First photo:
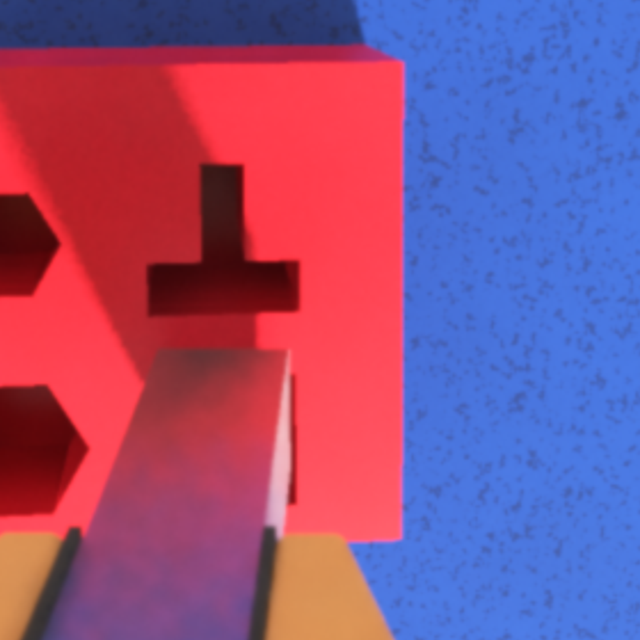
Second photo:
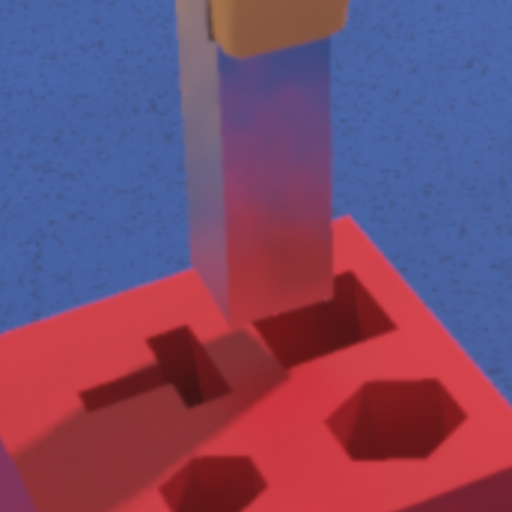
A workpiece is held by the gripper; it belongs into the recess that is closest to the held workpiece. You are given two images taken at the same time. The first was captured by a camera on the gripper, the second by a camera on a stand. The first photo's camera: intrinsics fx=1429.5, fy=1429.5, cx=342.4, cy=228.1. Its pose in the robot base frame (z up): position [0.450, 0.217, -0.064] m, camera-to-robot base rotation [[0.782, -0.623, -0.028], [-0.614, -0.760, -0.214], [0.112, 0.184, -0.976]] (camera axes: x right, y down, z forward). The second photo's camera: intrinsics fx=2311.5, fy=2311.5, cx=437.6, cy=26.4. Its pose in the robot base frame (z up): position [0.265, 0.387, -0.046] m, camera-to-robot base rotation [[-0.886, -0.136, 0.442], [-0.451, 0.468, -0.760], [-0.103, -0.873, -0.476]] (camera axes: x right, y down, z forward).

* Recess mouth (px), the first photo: (227, 442)
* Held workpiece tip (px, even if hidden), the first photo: (225, 406)
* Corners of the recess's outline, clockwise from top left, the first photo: (155, 378), (296, 373), (297, 505), (159, 511)
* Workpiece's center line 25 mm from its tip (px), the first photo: (203, 500)
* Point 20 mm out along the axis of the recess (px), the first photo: (233, 502)
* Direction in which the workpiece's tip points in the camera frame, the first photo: [0.01, -0.26, 0.97]
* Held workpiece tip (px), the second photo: (261, 285)
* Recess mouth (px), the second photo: (319, 318)
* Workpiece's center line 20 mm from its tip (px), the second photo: (257, 168)
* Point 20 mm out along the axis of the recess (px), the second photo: (300, 198)
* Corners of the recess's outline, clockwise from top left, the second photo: (240, 308), (351, 269), (399, 329), (285, 370)
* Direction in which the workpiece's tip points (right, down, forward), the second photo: [-0.01, 0.84, 0.55]
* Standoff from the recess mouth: 9 mm
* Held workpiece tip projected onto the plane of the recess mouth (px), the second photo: (270, 337)
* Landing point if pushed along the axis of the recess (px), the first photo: (223, 384)
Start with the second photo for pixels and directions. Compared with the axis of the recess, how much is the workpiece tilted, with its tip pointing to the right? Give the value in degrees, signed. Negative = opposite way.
-5.9
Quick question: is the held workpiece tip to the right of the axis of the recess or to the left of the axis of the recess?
Left
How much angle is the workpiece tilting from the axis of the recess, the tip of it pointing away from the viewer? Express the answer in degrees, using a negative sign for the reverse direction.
5.5
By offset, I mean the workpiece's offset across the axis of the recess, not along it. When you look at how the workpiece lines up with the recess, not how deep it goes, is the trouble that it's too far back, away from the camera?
No
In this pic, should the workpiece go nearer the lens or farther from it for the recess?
Farther
